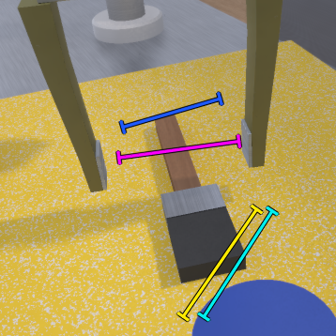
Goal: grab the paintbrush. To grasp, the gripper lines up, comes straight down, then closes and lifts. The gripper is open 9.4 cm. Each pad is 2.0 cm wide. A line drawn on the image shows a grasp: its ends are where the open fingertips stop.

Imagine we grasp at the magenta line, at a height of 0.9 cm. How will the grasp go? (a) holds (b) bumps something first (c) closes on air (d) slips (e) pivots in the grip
a
